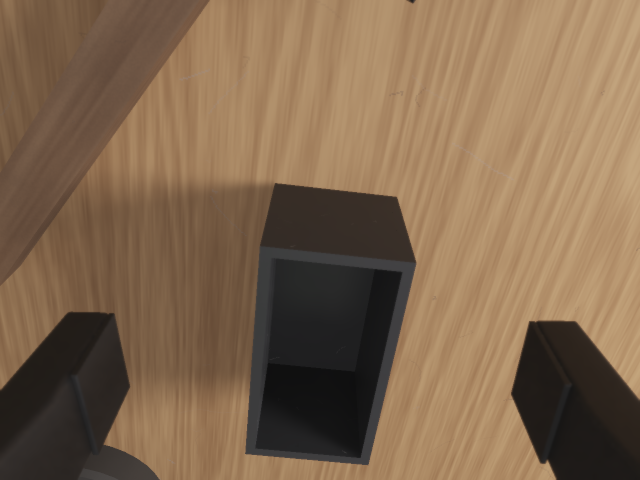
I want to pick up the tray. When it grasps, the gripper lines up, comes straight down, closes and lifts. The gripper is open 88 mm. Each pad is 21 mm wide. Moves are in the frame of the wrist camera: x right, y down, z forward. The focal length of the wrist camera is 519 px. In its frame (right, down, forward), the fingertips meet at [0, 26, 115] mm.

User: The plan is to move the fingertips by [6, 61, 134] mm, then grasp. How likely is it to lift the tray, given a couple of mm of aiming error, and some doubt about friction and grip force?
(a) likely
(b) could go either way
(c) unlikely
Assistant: b

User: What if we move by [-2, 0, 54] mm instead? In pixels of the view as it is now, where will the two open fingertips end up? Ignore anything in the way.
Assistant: [179, 315] and [449, 320]

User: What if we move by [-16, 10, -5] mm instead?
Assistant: [38, 402] and [450, 410]
